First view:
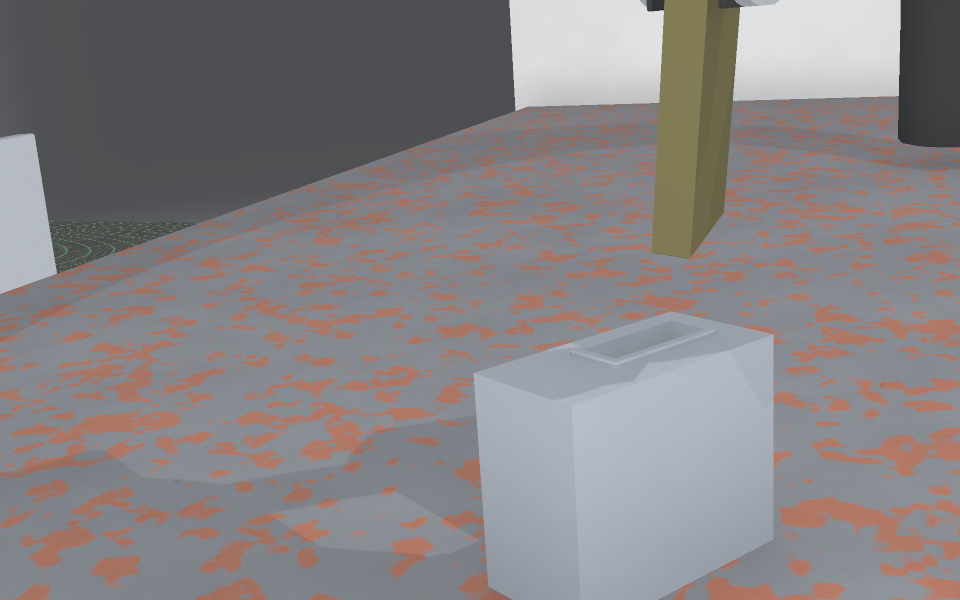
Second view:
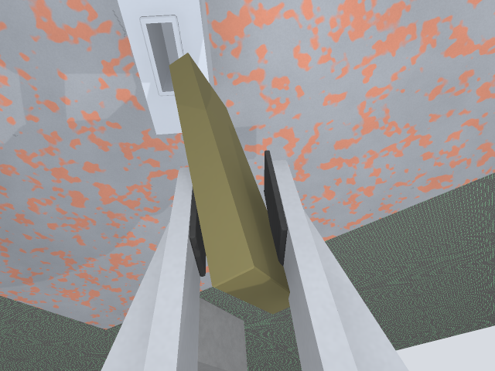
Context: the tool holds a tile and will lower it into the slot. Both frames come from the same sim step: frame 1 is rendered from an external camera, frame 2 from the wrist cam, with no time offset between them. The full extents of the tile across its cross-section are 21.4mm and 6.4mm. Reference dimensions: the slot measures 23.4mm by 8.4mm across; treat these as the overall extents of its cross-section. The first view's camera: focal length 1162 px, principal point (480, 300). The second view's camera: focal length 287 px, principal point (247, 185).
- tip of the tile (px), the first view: (688, 232)
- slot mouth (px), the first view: (644, 338)
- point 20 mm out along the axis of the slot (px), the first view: (641, 231)
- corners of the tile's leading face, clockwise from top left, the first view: (687, 208), (723, 213), (690, 259), (651, 253)
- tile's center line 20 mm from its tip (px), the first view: (696, 118)
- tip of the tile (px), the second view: (199, 88)
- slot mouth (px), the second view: (166, 59)
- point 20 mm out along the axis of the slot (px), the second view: (159, 84)
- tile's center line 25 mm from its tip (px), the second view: (215, 138)
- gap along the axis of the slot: 21 mm
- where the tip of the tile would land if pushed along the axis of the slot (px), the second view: (202, 61)
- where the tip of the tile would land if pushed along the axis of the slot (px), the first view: (691, 353)
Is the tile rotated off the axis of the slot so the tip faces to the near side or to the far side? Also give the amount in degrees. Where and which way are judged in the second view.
1° to the near side
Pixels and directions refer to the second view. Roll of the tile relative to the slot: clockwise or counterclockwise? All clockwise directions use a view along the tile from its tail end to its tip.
counterclockwise
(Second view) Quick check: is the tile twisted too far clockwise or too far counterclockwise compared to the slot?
counterclockwise
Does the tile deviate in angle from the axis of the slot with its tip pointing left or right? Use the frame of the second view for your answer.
left
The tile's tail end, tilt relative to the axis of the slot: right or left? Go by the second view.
right
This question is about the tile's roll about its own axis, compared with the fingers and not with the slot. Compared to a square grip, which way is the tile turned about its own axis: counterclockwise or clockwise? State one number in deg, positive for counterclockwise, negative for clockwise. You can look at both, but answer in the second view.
+26
